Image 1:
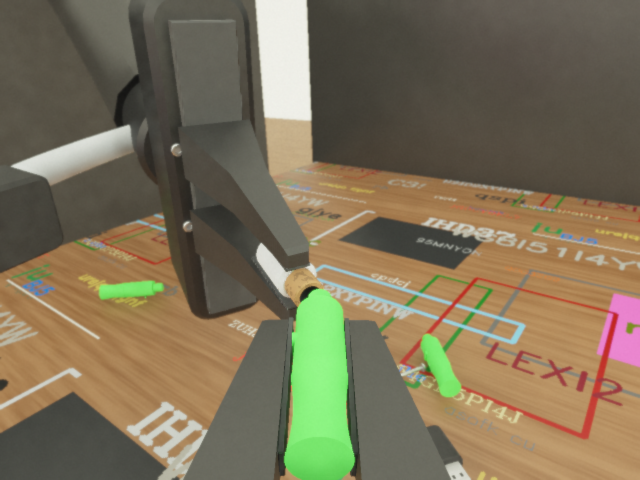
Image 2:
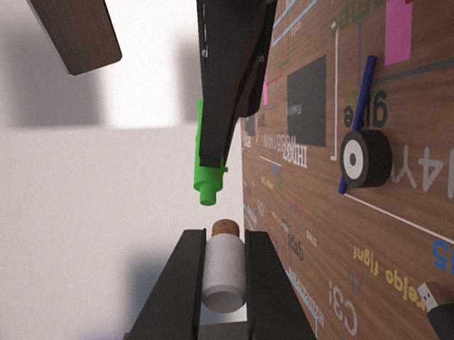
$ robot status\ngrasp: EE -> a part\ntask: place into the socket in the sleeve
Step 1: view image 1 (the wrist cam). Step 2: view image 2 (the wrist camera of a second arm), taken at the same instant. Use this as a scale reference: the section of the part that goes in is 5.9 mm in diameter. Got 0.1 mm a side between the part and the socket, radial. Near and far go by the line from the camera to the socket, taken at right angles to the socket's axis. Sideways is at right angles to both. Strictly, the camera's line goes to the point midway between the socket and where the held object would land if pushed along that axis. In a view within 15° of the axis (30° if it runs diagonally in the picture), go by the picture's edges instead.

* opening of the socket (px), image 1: (310, 295)
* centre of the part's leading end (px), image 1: (319, 298)
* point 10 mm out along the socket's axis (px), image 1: (327, 317)
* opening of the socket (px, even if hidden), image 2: (225, 228)
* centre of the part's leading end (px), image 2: (207, 203)
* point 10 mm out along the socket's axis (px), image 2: (226, 208)
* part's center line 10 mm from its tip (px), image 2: (208, 178)
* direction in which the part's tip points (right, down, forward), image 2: [0.01, 0.88, -0.48]
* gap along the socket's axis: 10.0 mm
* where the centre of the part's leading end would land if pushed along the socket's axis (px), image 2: (205, 222)
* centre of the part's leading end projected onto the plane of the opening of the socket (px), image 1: (302, 277)
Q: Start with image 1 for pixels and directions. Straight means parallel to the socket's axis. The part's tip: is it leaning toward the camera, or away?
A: away
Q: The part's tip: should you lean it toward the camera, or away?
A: toward
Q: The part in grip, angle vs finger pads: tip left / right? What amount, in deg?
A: 0 degrees
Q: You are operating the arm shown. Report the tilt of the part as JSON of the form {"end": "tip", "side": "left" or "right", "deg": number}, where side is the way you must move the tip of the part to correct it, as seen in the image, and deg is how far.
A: {"end": "tip", "side": "left", "deg": 22}
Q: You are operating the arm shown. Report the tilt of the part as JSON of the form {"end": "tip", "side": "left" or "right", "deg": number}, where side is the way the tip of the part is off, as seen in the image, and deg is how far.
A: {"end": "tip", "side": "right", "deg": 22}
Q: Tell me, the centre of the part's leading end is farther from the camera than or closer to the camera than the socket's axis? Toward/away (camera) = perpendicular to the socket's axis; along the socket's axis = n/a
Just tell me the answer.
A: closer
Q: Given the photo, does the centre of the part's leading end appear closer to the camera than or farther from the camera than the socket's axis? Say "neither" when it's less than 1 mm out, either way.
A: closer
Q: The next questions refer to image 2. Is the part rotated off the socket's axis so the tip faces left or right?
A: right
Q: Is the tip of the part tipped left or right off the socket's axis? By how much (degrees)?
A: 3 degrees right
